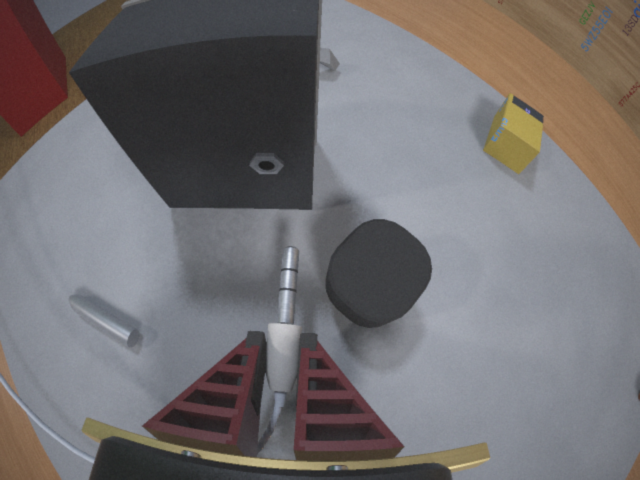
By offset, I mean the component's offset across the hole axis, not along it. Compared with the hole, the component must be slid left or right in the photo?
Left
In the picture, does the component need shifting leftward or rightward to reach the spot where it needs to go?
It needs shifting leftward.
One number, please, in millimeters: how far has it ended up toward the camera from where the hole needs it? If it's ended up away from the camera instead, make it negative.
-9.6 mm
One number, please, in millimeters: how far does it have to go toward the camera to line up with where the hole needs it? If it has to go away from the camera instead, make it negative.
+9.6 mm
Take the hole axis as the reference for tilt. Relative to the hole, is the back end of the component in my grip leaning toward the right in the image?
No
